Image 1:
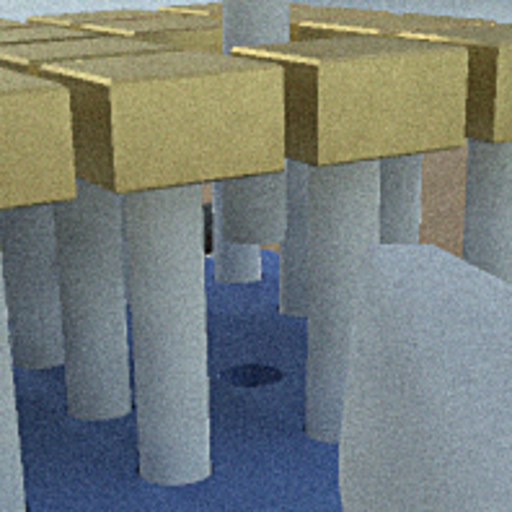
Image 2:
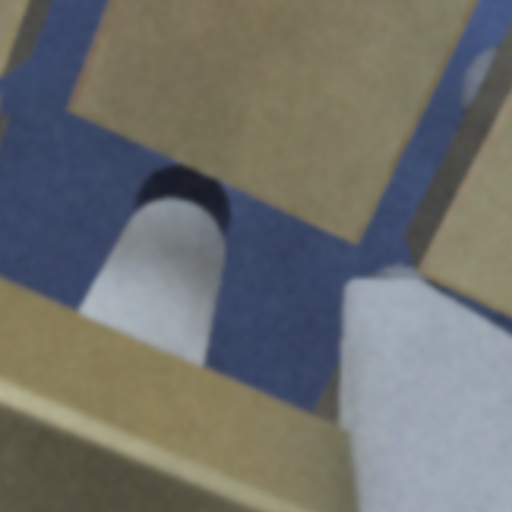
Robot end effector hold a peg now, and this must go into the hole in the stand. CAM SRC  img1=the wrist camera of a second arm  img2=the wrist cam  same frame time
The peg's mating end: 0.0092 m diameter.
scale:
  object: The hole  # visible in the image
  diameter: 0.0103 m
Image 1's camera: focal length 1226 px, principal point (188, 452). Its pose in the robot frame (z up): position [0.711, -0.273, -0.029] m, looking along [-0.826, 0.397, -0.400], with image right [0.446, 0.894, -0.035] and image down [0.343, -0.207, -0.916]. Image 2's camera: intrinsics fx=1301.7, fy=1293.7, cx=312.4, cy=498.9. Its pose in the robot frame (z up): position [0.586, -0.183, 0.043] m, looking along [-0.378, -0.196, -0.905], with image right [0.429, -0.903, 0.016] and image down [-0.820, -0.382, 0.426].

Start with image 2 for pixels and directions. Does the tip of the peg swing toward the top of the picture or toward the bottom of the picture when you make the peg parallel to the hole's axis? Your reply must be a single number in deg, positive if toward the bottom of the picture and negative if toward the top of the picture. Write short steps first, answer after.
Tip at (173, 251)
50 mm back along its center line: (97, 454)
If it were straight, that would be at (99, 480)
The difference has a component of 26.8 px toward the top of the picture
At about 16.81 px/mm, that's 26.8 / 16.81 = 1.6 mm
Its tail end leans asin(1.6 / 50) = 2° that way, so its tip points toward the bottom of the picture
So: -2
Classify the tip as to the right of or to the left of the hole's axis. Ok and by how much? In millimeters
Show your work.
Tip at (173, 251), hole at (182, 213)
Gap along the axis ≈ 22.2 mm
Pushed straight in, it lands at (190, 198)
Its miss has a component of 8.3 px to the right
Scale that way ≈ 9.54 px/mm
Offset = 8.3 / 9.54 = 0.9 mm
So: Right, 0.9 mm
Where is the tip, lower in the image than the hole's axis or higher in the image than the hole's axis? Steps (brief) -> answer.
Tip at (173, 251), hole at (182, 213)
Gap along the axis ≈ 22.2 mm
Pushed straight in, it lands at (190, 198)
Its miss has a component of 15.1 px toward the top of the picture
Scale that way ≈ 9.49 px/mm
Offset = 15.1 / 9.49 = 1.6 mm
So: Higher
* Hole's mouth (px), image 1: (250, 375)
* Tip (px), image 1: (253, 236)
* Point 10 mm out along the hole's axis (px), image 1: (249, 313)
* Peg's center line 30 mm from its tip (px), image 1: (256, 20)
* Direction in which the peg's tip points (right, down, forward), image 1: [0.01, 0.91, 0.42]
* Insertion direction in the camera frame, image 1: [0.04, 0.92, 0.40]
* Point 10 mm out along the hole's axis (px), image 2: (175, 235)
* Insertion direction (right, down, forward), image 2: [-0.02, -0.43, 0.90]
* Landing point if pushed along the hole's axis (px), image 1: (255, 378)
